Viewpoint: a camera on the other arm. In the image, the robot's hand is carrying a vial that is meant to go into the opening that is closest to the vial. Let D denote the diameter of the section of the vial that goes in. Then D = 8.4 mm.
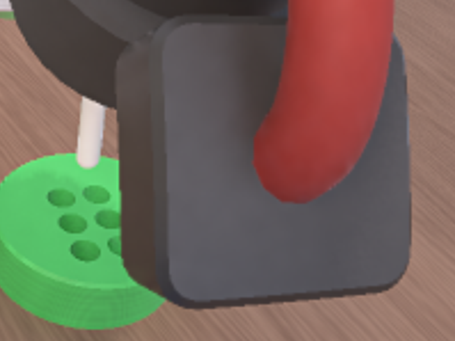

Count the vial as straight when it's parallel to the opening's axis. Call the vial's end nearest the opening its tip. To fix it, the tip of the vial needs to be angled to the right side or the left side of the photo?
It needs to be angled to the left side.
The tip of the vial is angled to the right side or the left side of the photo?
It is angled to the right side.
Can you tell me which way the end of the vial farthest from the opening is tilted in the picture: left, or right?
Left
